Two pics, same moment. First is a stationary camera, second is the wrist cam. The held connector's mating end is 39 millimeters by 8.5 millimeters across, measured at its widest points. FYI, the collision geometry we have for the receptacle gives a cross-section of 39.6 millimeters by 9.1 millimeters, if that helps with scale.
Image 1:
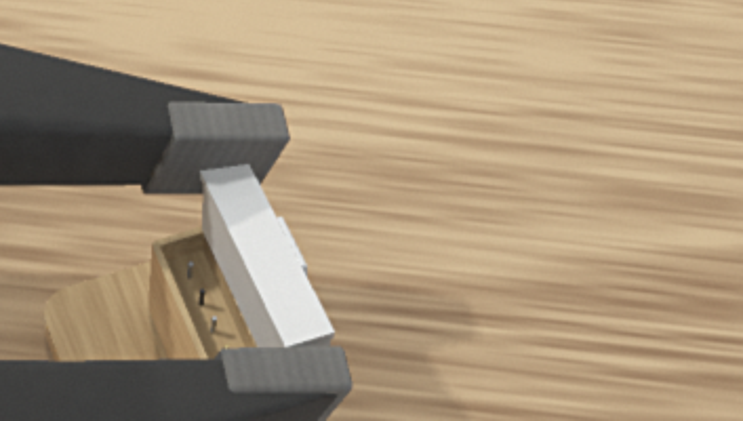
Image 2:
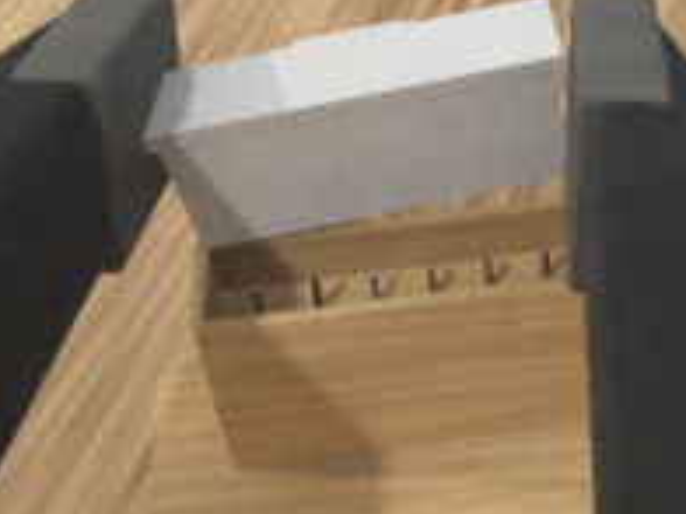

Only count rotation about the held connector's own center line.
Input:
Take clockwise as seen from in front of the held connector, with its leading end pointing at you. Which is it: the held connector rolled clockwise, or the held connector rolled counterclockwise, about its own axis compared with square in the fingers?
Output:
clockwise
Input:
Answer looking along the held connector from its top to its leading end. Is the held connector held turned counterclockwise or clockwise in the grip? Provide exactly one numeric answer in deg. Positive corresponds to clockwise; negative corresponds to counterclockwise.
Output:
-10
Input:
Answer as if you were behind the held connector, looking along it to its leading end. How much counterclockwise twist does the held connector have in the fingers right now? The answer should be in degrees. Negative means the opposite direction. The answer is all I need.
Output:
+10
